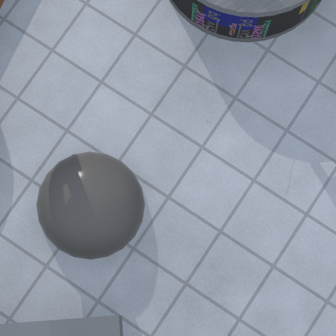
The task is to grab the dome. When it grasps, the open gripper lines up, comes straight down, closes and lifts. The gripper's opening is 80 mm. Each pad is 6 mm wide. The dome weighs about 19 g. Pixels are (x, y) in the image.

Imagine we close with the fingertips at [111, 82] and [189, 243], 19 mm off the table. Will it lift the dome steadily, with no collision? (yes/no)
no
